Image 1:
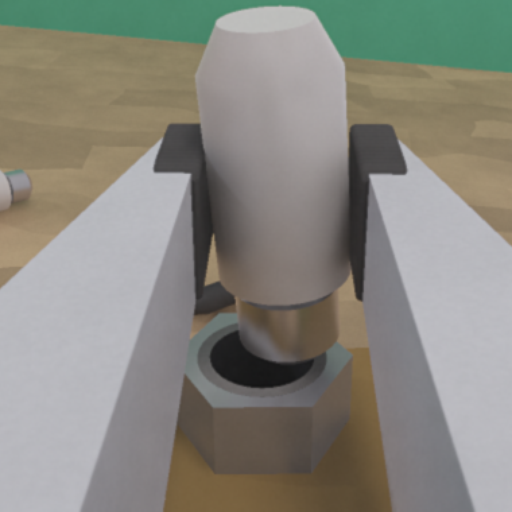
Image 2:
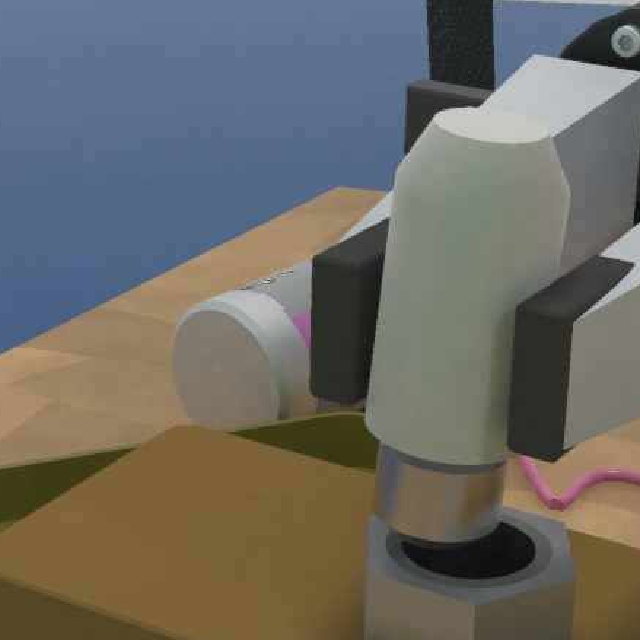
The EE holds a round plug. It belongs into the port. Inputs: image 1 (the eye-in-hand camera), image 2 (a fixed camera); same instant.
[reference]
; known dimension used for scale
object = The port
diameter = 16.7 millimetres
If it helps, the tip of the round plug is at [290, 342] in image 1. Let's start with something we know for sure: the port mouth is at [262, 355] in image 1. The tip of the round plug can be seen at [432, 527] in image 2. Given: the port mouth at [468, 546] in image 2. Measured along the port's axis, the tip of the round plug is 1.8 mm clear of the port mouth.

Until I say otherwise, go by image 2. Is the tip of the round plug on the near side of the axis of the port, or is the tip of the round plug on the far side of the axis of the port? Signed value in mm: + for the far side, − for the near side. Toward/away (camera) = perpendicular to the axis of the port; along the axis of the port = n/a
1.1
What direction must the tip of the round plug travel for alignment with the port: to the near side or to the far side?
near side
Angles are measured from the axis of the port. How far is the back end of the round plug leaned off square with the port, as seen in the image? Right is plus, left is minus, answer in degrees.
5°
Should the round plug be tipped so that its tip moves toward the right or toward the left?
Its tip should move toward the right.
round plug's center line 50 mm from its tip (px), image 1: [267, 36]
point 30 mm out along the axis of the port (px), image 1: [261, 183]
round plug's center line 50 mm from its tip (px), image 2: [488, 144]
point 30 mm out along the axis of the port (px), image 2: [481, 323]
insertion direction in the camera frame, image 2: [0.00, 0.91, 0.41]
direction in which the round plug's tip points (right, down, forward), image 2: [-0.09, 0.90, 0.42]
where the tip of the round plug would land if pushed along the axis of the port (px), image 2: [432, 540]
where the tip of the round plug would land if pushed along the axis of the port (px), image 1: [290, 352]
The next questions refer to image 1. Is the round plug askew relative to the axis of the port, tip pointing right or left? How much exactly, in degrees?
right, 4 degrees
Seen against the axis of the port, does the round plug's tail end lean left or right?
left
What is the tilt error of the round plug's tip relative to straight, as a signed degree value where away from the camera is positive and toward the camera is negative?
+2°
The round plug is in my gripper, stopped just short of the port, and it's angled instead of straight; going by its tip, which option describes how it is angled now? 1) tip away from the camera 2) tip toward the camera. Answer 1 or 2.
1
